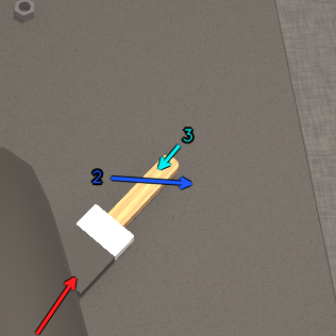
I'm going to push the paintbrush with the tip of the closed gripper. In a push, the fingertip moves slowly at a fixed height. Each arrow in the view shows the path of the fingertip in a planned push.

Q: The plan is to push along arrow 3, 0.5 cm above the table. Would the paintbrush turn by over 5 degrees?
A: No.
